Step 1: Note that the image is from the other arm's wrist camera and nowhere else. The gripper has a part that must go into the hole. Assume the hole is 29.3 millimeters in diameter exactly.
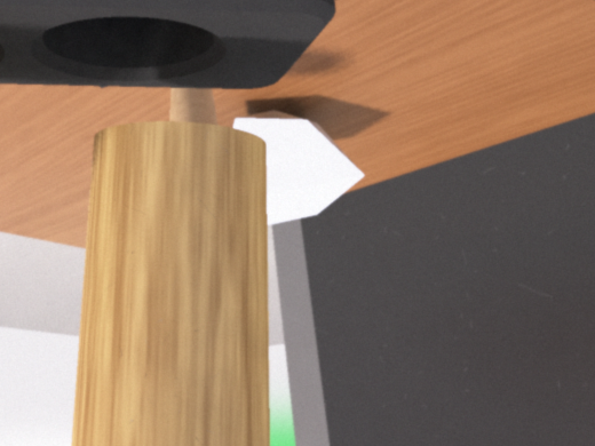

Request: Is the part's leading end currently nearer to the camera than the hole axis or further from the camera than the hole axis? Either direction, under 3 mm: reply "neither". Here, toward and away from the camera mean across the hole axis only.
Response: further
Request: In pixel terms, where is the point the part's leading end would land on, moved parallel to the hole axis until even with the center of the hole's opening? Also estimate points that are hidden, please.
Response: (178, 61)
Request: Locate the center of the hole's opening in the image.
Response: (127, 52)
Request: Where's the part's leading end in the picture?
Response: (179, 143)
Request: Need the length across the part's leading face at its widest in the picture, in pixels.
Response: 171 px
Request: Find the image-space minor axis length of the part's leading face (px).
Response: 39 px
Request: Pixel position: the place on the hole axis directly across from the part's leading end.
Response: (127, 136)
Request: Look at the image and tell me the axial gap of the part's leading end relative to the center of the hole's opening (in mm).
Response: 14.5 mm
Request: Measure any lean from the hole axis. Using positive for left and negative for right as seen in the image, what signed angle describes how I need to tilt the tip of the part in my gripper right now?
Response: 3°
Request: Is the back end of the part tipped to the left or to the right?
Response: left
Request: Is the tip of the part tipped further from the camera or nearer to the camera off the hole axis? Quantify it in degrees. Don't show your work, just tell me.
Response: further, 1 degree
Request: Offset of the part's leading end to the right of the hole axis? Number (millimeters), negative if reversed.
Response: 8.7
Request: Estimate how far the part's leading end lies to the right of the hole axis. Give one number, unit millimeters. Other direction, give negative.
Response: 8.7
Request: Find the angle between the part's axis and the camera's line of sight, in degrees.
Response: 77 degrees
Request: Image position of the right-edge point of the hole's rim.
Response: (214, 52)
